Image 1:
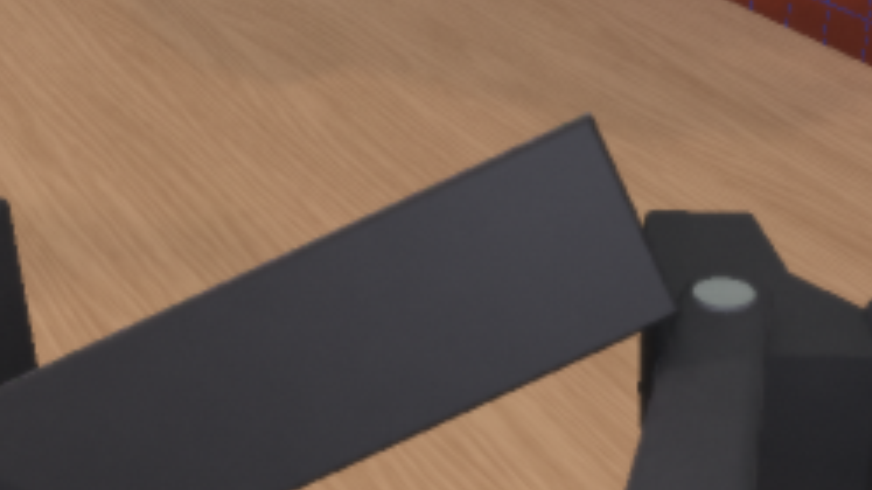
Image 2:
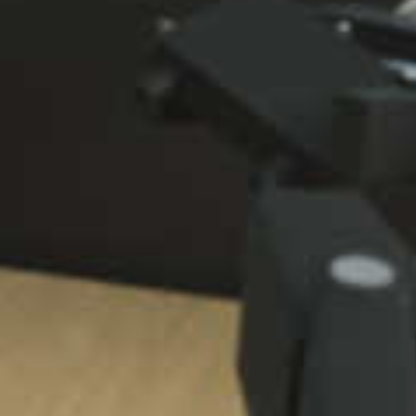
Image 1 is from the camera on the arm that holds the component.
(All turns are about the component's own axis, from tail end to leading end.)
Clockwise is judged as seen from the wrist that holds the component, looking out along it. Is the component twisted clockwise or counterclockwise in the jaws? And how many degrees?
26.0° counterclockwise
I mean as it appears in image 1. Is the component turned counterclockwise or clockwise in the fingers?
counterclockwise
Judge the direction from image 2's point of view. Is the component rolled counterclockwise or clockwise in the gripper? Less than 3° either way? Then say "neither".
clockwise
